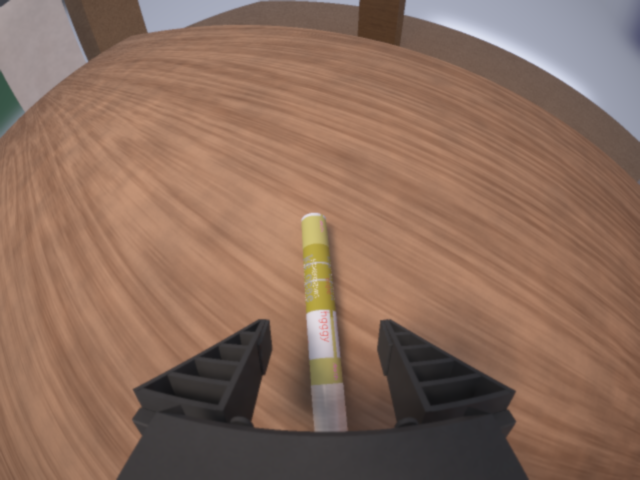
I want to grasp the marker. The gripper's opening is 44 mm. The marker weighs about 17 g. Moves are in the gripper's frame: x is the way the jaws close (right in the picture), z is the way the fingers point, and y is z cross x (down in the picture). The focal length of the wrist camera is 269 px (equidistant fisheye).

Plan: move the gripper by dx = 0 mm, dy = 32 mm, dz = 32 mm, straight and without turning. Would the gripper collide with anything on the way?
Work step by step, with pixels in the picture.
Path of the gripper's tip: [324, 336] to [324, 350]
Height above the table: 41 mm to -5 mm
After 37 mm, a finger hits the table at [370, 357].
Answer: Yes

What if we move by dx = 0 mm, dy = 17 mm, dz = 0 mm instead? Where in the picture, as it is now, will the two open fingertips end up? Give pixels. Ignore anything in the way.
[274, 365] and [374, 365]
